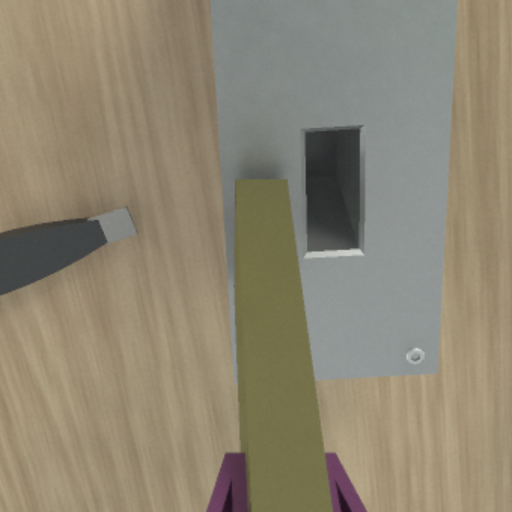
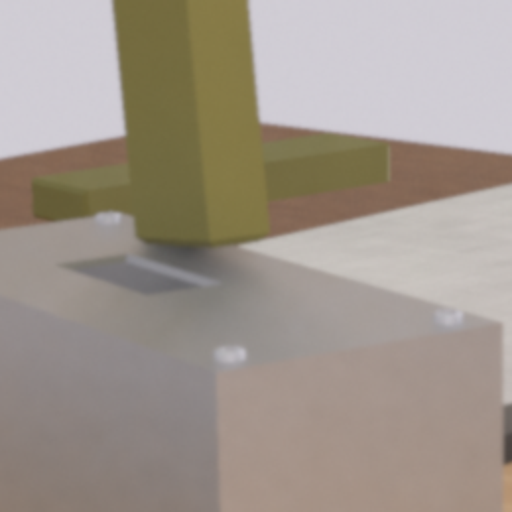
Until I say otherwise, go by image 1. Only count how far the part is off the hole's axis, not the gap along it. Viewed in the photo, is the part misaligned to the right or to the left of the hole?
Left
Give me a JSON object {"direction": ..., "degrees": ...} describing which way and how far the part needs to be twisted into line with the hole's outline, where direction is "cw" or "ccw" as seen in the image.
{"direction": "ccw", "degrees": 4}
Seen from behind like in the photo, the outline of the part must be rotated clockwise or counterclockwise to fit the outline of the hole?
counterclockwise
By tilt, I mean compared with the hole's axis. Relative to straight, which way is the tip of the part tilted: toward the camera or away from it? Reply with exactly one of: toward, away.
toward
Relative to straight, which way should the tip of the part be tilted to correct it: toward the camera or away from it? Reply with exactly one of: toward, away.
away
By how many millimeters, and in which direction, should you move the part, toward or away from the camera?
4.3 mm toward the camera
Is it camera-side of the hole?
No.
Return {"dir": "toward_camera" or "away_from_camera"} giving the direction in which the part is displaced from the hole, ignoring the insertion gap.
{"dir": "away_from_camera"}
